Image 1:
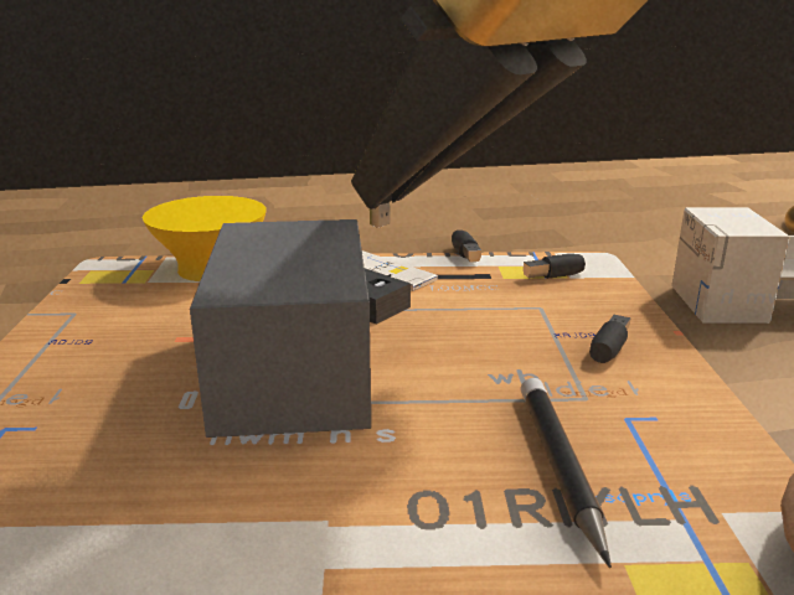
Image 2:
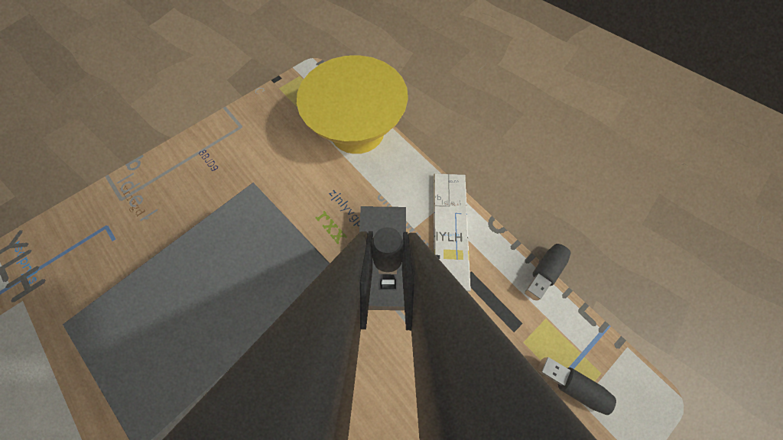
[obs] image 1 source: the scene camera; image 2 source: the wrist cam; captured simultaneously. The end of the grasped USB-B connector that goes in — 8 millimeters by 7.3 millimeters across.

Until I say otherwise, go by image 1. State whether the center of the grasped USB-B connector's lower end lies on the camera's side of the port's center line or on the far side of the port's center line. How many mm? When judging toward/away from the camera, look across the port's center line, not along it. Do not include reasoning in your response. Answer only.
far side, 0.1 mm
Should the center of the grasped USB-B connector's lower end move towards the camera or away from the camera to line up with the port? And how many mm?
towards, 0.1 mm
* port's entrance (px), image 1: [379, 282]
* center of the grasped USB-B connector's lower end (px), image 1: [378, 224]
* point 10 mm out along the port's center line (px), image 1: [379, 264]
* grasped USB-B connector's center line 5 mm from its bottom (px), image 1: [378, 214]
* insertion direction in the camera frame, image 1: [0.00, 0.91, 0.41]
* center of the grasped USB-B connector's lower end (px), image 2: [388, 266]
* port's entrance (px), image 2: [388, 281]
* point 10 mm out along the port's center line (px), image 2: [387, 277]
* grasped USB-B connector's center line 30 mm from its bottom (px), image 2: [387, 244]
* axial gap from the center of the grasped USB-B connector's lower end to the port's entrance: 30.7 mm
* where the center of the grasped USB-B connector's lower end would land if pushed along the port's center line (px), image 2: [388, 281]
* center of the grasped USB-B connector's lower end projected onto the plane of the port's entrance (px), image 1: [379, 282]
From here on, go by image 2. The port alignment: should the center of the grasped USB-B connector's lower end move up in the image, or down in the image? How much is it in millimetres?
up, 0.1 mm
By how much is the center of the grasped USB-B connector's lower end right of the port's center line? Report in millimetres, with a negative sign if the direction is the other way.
0.2
